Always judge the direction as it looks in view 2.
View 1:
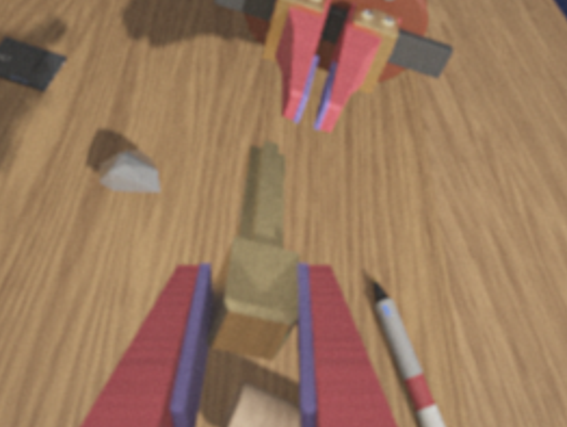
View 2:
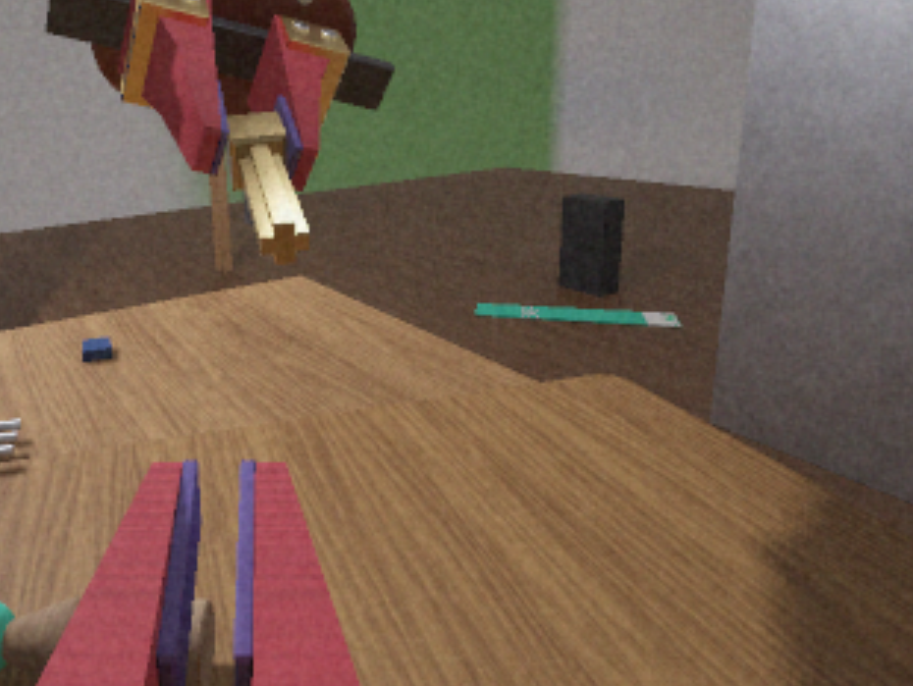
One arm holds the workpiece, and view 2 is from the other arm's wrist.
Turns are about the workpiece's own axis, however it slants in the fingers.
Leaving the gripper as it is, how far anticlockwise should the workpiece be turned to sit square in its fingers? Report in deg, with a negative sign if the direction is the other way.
-19
